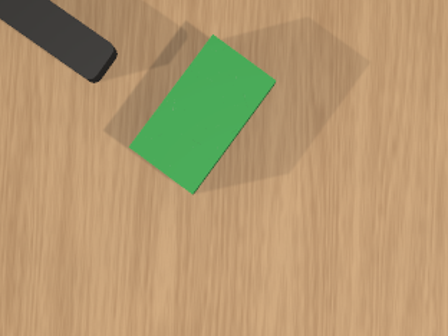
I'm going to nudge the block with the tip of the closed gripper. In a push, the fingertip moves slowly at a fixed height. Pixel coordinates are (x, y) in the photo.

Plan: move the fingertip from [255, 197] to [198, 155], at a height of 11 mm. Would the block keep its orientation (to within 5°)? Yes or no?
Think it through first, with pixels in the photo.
In the photo, it goes mostly left.
The center of mass is at [203, 115].
The push's line passes below the center of mass.
Pushing left, below the center of mass, turns it clockwise.
Answer: No
